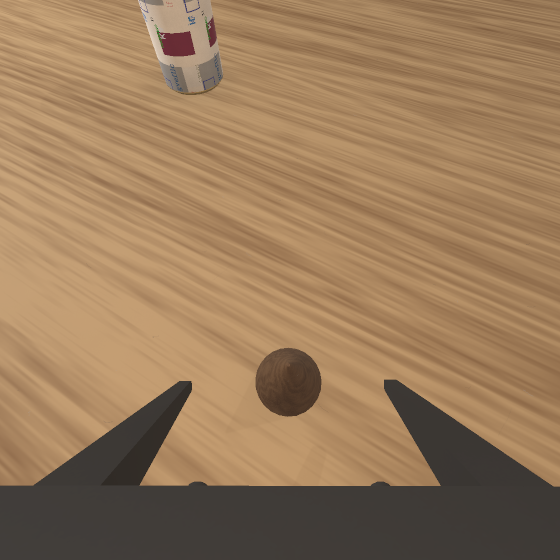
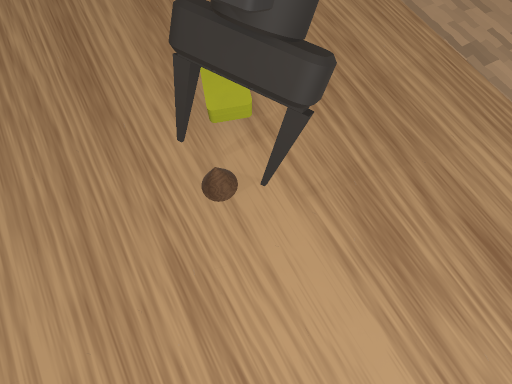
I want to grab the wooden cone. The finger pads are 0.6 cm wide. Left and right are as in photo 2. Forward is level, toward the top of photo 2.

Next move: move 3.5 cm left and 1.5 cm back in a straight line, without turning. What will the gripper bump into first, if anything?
Nothing
